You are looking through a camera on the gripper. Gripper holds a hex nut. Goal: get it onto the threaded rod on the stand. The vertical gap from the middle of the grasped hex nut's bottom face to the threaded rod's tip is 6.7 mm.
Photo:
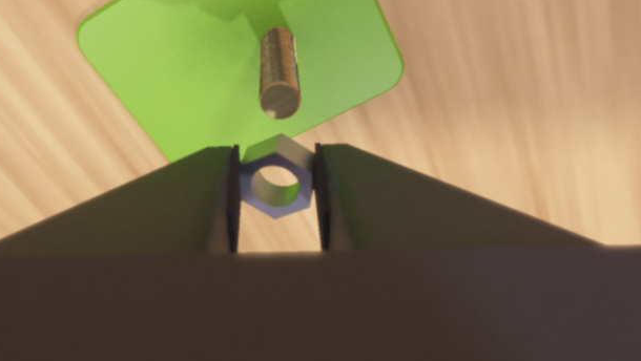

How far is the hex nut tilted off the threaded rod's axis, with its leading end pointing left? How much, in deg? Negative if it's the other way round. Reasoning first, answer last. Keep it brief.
Leading end at (281, 166)
10 mm back along its center line: (271, 197)
If it were straight, that would be at (282, 198)
The difference has a component of 10.5 px left
At about 5.8 px/mm, that's 10.5 / 5.8 = 1.8 mm
Its tail end leans asin(1.8 / 10) = 10° that way, so its leading end points right
Answer: -10
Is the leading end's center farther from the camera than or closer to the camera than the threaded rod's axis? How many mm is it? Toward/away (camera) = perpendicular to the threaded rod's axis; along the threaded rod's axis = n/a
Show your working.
Leading end at (281, 166), threaded rod at (280, 102)
Gap along the axis ≈ 6.7 mm
Pushed straight on, it lands at (280, 148)
Its miss has a component of 46.1 px farther from the camera
Scale that way ≈ 4.61 px/mm
Offset = 46.1 / 4.61 = 10.0 mm
Answer: 10.0 mm farther
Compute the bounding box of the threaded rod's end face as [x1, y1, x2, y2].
[259, 83, 300, 120]
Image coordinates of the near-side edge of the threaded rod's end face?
(279, 82)
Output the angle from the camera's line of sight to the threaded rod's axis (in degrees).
26
